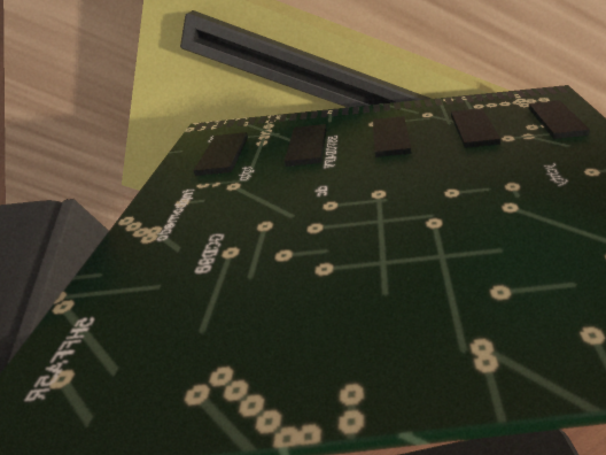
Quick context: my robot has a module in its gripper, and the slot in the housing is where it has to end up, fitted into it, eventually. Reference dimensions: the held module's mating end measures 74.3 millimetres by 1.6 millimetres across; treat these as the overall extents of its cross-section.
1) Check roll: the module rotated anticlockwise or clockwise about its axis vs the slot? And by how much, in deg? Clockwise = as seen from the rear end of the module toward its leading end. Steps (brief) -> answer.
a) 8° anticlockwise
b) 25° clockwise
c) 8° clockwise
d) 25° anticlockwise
Across its leading end, its midline runs from (200, 125) to (559, 89)
Matched to the slot, that would run from (195, 45) to (537, 159)
So it's rolled about 25° anticlockwise
So: d

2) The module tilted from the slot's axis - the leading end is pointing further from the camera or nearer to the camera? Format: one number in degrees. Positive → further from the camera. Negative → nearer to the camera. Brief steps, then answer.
If it were straight, the module would be seen about 20° from end-on
It's seen about 21° from end-on
Its rear end leans 21 - 20 = 1° further from the camera, so its leading end points nearer to the camera
So: -1

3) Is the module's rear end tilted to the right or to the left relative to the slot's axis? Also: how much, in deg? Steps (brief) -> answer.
Leading end at (380, 107)
50 mm back along its center line: (398, 273)
If it were straight, that would be at (367, 265)
The difference has a component of 31.0 px to the right
At about 9.22 px/mm, that's 31.0 / 9.22 = 3.4 mm
Its rear end leans asin(3.4 / 50) = 4° that way, so its leading end points to the left
So: Right, 4°

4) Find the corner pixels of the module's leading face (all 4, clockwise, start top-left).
(199, 122), (559, 85), (559, 93), (201, 129)

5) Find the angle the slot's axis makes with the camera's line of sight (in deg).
19°

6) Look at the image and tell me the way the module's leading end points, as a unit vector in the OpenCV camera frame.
[-0.07, -0.50, 0.86]

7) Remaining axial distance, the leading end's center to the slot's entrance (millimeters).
2.5 mm

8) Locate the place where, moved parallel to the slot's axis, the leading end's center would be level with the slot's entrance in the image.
(381, 103)

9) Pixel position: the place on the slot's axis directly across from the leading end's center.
(381, 107)
